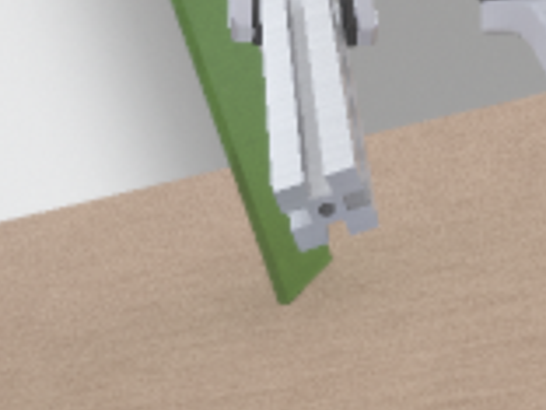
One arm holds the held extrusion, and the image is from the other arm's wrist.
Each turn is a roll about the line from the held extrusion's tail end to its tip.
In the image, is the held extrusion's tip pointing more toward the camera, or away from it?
toward
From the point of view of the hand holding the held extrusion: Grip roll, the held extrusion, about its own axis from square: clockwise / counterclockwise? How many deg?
clockwise, 22.9 deg
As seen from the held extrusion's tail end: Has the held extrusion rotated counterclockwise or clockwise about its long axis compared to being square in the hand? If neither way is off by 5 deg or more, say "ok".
clockwise
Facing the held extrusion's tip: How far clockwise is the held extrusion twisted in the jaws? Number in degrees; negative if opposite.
-22.9
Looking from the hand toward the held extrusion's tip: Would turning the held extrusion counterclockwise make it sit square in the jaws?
yes
